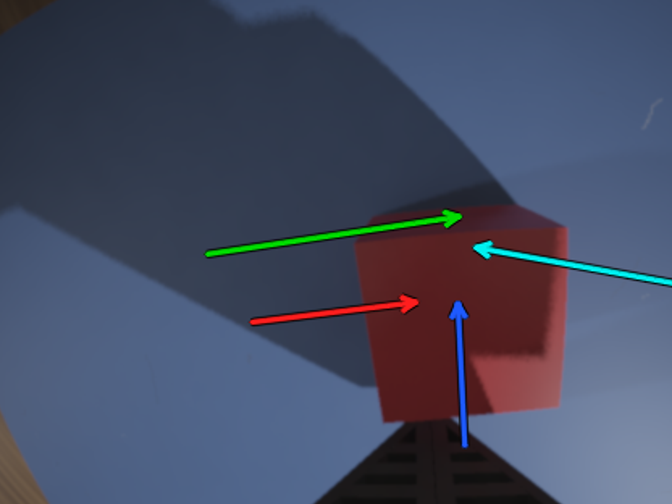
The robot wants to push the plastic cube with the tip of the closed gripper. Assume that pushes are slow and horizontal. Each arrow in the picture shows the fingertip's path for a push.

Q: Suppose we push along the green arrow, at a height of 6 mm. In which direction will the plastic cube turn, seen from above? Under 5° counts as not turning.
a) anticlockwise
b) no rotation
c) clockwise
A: c

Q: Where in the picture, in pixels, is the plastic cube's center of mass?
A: (459, 300)

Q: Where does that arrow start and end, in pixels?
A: From (207, 254) to (458, 216)
